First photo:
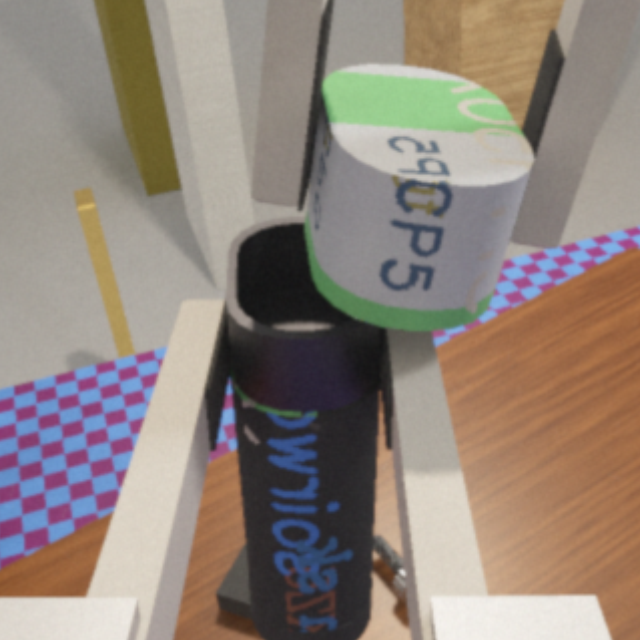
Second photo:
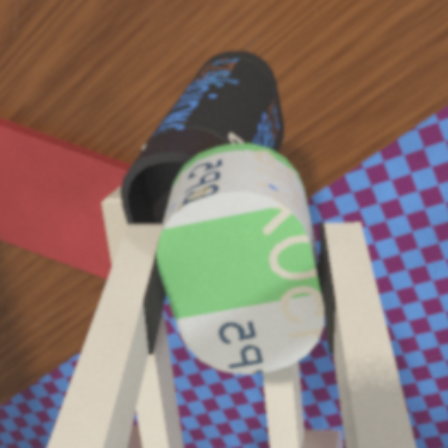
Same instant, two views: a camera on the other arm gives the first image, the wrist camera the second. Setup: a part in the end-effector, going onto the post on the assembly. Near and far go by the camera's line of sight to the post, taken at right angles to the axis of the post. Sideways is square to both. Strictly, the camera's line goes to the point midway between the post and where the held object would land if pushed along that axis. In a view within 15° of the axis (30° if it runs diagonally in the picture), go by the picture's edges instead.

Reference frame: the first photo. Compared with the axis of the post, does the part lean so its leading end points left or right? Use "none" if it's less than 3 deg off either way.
left
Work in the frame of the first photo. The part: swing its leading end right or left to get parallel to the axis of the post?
right
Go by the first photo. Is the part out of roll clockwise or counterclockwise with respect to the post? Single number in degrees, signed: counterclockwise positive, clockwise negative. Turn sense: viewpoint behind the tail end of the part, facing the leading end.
2
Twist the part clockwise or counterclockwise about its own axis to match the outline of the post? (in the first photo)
clockwise
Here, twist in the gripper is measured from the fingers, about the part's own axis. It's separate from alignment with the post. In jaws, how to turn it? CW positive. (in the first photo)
+12°
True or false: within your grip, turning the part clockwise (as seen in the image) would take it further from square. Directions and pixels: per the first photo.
False
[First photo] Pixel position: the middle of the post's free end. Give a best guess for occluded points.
(302, 271)
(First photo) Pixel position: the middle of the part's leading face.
(394, 255)
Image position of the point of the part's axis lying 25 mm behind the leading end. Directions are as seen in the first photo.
(421, 127)
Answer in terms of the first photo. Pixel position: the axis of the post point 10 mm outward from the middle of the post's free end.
(301, 224)
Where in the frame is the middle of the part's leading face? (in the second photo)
(245, 230)
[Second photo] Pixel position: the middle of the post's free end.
(181, 227)
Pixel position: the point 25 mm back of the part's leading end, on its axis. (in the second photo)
(242, 284)
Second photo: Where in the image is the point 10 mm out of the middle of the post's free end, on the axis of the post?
(171, 247)
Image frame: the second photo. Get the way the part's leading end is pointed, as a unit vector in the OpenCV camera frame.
[0.03, -0.47, 0.88]
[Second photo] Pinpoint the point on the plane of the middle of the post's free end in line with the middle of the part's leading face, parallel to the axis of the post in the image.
(247, 224)
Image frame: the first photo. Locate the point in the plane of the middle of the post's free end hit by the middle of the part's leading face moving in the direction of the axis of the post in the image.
(393, 270)
